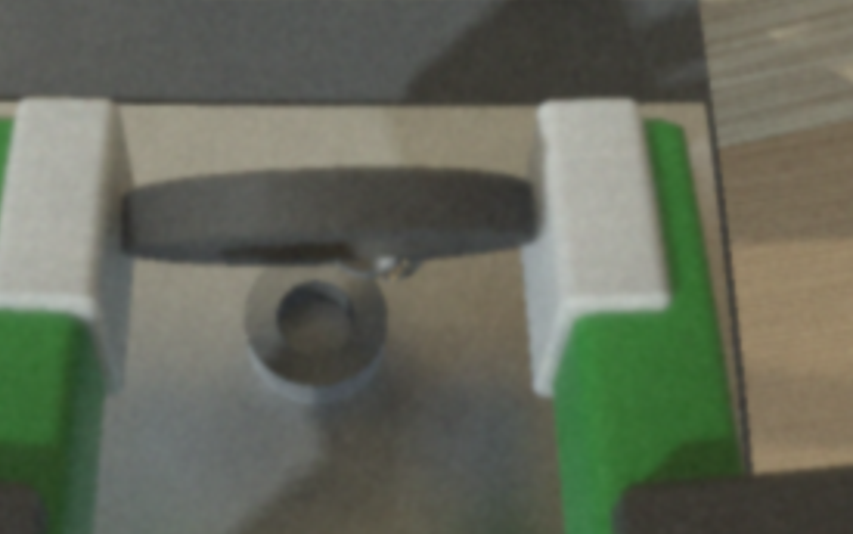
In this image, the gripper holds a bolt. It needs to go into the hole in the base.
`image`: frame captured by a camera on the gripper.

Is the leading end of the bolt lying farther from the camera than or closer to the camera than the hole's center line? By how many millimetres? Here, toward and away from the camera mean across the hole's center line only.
Farther, 5.2 mm

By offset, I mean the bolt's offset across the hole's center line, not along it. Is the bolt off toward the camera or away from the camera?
away from the camera

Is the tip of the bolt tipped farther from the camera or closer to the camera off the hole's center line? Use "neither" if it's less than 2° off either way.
Farther

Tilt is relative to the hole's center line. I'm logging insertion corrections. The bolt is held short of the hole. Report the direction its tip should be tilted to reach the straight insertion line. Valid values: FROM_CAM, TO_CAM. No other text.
TO_CAM

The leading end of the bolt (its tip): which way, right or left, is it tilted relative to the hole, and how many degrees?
Right, 15°

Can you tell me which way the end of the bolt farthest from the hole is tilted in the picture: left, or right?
Left

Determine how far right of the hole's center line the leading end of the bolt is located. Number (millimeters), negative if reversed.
+7.5

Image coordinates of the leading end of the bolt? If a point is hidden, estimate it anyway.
(392, 243)

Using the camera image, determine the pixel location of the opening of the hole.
(315, 317)

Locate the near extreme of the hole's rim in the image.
(313, 355)

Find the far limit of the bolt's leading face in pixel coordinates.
(391, 205)

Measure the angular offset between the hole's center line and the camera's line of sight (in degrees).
15°

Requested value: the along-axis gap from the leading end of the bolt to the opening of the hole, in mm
11.4 mm

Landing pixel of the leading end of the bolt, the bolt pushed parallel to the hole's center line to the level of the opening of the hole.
(387, 275)

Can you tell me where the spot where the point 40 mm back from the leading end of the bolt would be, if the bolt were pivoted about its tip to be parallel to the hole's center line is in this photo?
(414, 75)
